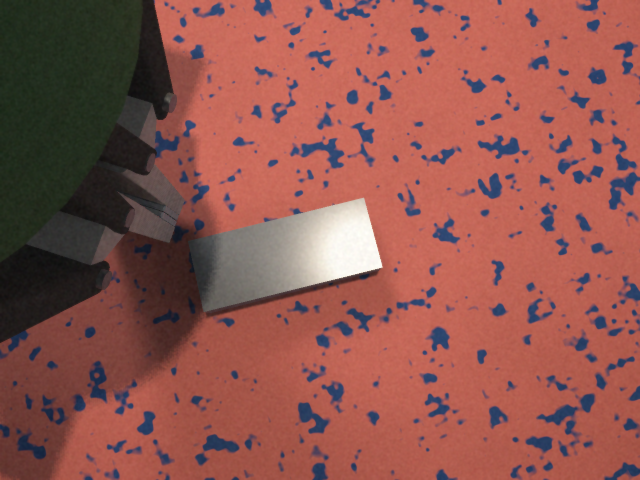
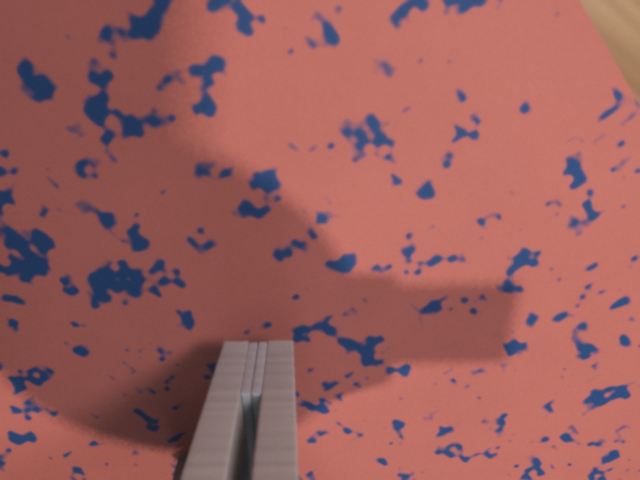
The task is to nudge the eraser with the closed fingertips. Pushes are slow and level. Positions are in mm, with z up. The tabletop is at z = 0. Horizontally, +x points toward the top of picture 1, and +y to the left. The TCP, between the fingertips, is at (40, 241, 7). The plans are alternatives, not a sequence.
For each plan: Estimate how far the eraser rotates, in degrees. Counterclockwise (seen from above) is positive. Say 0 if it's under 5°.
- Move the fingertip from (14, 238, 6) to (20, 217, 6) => 0
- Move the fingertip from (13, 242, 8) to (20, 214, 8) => 0
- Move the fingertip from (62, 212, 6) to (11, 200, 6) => 40
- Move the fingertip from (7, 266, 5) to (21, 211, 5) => 0
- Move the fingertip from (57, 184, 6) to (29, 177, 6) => -35
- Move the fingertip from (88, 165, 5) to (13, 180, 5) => -53
